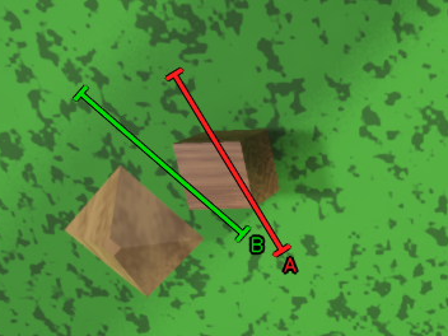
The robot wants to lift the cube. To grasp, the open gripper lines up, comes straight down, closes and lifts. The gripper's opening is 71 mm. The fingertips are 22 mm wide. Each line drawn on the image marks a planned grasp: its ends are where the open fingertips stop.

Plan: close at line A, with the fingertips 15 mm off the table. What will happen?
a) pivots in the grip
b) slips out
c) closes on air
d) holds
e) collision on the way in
d
